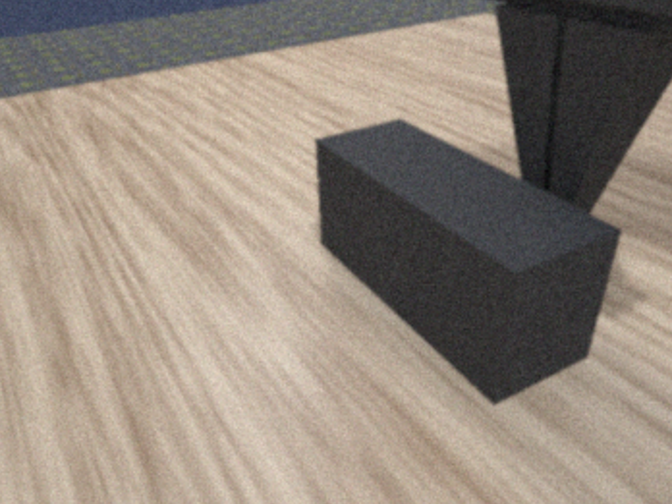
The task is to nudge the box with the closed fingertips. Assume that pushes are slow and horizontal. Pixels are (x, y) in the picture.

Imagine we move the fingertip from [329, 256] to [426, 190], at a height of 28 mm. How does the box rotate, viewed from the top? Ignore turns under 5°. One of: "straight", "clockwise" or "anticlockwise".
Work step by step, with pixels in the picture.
In the picture, it goes mostly right.
The center of mass is at [439, 238]. Projected to the push's height, it's at [439, 243].
The push's line passes above the center of mass.
Pushing right, above the center of mass, turns it clockwise.
Answer: clockwise
